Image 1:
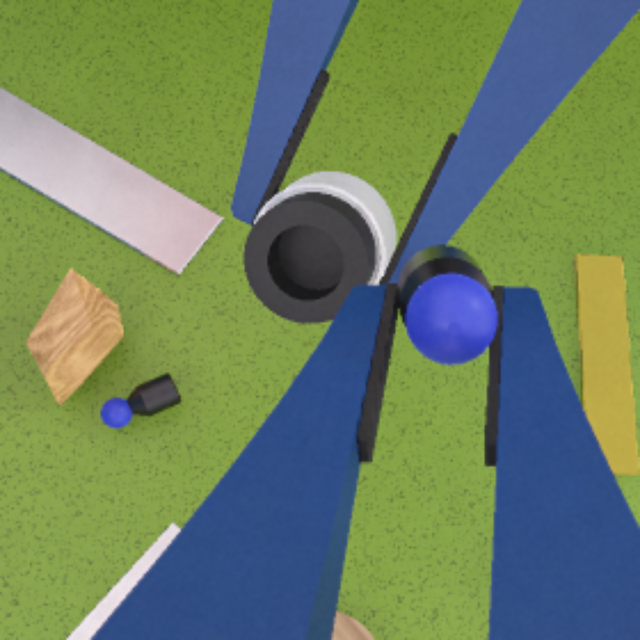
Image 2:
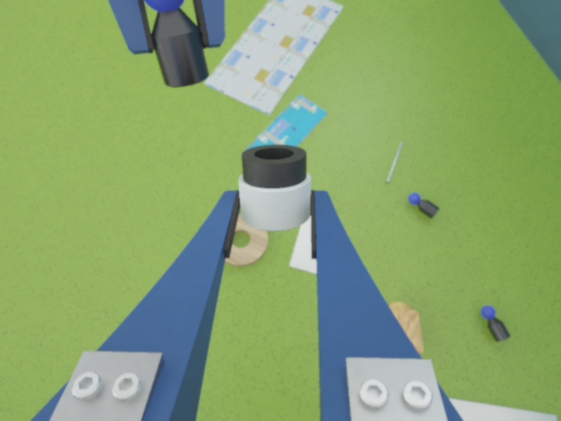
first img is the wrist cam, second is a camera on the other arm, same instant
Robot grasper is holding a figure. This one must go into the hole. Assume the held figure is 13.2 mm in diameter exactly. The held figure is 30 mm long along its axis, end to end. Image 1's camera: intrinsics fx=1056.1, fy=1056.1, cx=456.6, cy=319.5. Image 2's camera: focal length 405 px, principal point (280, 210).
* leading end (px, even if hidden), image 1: (441, 287)
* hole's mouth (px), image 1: (305, 263)
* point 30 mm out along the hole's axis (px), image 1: (259, 310)
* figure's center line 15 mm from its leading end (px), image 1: (447, 306)
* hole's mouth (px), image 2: (274, 153)
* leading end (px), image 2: (187, 80)
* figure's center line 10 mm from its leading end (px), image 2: (177, 44)
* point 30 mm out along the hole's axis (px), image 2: (271, 61)
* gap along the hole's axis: 27 mm
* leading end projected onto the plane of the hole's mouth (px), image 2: (197, 167)
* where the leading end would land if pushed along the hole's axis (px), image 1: (458, 247)

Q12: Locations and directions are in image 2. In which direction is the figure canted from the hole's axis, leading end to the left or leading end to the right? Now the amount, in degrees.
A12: 8 deg right

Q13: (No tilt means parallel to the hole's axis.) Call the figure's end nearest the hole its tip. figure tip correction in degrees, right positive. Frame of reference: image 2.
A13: -8

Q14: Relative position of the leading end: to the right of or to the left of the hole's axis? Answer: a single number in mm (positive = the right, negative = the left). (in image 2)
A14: -26

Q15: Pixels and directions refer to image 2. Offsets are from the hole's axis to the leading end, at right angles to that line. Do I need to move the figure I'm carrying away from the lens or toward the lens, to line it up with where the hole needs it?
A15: I need to move it away from the lens.

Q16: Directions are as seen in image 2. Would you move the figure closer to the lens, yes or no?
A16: No

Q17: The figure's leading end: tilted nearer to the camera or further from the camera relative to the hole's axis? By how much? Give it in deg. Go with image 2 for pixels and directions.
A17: 8 deg further

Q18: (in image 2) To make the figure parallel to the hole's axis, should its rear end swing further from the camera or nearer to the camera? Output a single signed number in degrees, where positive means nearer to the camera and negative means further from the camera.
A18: -8
